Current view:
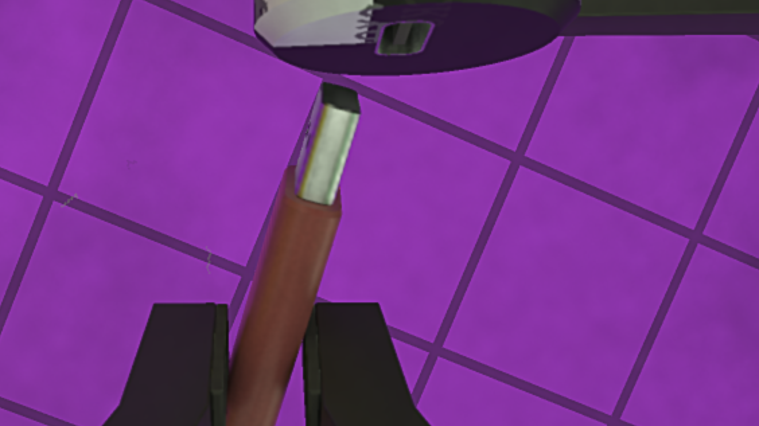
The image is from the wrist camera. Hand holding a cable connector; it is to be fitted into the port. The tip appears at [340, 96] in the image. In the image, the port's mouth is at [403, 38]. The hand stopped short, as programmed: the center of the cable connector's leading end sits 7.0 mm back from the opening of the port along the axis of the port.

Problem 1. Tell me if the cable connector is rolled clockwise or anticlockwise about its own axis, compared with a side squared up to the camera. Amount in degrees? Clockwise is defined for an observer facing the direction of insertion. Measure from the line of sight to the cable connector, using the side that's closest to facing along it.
Clockwise, 5 degrees
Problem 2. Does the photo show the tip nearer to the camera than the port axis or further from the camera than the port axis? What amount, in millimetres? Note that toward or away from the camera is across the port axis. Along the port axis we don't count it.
Nearer, 1.9 mm
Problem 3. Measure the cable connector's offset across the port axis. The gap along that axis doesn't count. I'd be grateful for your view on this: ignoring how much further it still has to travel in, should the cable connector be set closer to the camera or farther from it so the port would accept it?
farther
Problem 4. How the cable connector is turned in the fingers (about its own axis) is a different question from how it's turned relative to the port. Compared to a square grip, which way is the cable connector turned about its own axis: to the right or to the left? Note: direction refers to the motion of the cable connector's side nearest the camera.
Left
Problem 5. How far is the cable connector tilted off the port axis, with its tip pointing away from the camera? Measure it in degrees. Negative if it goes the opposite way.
-22
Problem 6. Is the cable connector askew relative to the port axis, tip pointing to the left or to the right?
Right
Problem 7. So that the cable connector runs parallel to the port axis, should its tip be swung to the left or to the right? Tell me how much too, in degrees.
Left, 18 degrees
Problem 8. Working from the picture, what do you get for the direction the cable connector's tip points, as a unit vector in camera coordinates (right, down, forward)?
[0.24, -0.88, -0.41]
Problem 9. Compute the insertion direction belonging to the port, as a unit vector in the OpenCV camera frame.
[-0.02, -1.00, 0.00]
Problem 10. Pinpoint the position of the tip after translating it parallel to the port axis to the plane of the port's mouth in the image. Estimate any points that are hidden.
[339, 38]
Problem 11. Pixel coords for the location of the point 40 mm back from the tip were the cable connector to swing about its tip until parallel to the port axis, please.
[346, 424]
